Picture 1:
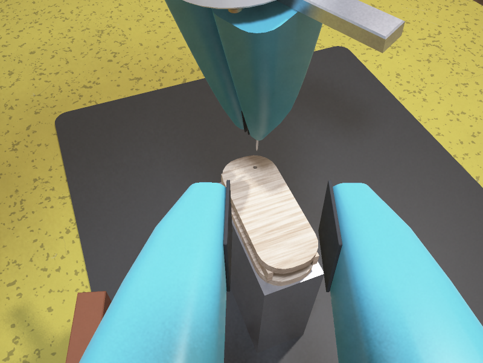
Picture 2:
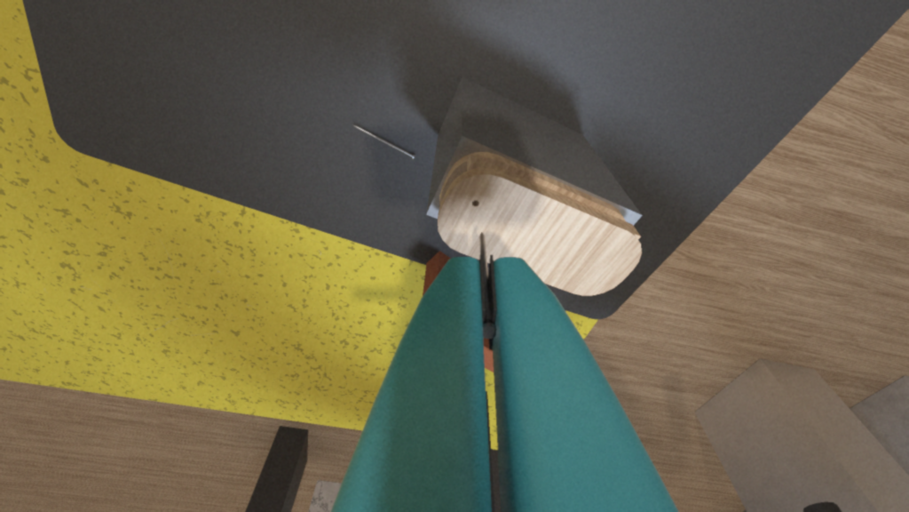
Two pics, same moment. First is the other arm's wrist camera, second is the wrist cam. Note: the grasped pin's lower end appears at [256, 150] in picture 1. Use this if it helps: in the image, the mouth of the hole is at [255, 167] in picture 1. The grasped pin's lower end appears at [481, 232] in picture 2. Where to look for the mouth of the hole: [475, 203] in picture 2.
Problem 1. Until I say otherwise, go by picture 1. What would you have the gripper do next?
Shift the grasped pin 2 mm farther from the camera. Then push it straight in.
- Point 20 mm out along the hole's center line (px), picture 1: [256, 143]
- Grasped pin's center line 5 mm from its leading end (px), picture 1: [257, 144]
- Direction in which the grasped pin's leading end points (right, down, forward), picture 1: [-0.02, 0.64, 0.77]
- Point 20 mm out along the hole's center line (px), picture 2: [477, 237]
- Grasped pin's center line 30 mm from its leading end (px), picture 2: [486, 301]
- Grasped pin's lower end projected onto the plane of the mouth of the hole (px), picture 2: [479, 206]
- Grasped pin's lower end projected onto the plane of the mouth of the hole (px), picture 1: [255, 169]
